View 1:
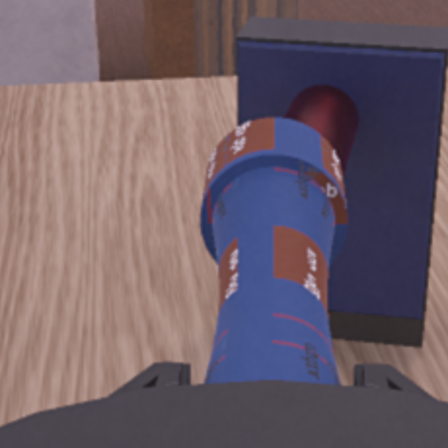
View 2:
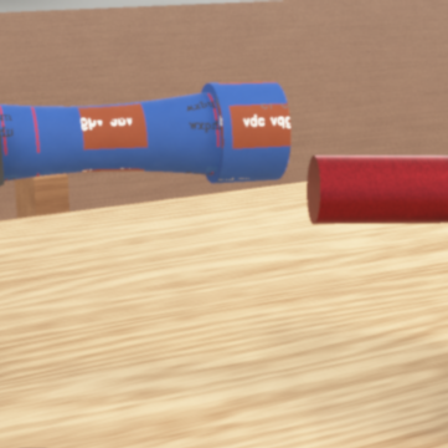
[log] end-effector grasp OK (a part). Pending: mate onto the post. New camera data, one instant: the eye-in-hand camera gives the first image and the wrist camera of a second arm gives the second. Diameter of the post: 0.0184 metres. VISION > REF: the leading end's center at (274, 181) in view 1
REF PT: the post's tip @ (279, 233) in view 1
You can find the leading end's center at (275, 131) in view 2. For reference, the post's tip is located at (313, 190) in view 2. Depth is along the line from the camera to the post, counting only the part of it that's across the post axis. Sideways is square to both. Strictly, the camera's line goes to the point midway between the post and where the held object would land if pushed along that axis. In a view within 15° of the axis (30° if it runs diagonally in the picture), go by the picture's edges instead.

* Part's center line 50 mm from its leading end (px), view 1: (272, 322)
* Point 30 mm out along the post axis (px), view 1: (250, 308)
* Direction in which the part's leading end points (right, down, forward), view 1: [0.00, -0.47, 0.88]
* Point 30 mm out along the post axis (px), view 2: (202, 190)
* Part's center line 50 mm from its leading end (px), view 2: (83, 139)
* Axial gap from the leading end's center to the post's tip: 11.6 mm
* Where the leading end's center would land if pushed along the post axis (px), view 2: (318, 131)
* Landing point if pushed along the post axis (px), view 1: (284, 158)
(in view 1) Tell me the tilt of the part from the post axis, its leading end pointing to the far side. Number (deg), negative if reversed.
3
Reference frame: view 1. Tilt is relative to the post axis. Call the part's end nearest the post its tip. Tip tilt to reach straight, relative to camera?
3° toward the camera.
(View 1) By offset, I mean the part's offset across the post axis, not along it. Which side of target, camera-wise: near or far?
Near.
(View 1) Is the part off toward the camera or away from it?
toward
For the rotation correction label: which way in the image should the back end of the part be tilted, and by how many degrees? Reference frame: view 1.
Left, 9°
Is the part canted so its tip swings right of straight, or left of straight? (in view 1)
Left
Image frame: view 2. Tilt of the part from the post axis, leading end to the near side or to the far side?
Far side
